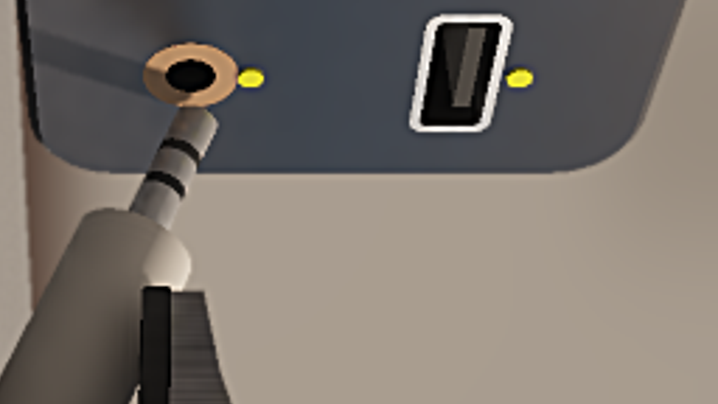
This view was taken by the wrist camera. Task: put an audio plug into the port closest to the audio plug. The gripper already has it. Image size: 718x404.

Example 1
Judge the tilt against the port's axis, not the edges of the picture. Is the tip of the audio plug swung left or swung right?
It's swung right.
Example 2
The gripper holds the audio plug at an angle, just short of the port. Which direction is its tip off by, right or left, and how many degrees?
Right, 21.1 degrees
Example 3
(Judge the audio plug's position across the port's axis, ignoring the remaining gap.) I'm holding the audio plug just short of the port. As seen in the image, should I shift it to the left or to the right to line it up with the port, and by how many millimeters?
To the left, 0.7 mm
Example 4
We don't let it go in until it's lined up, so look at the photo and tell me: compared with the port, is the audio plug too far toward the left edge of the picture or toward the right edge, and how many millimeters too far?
Toward the right edge, 0.7 mm
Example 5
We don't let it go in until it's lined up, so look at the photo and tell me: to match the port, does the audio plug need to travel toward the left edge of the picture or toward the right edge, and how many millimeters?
Toward the left edge, 0.7 mm
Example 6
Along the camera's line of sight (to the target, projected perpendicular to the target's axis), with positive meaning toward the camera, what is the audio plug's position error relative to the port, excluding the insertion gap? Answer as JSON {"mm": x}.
{"mm": -3.0}
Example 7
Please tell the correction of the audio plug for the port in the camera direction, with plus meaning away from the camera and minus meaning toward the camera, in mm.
-3.0 mm
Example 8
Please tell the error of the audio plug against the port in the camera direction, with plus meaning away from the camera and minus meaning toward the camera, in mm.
+3.0 mm
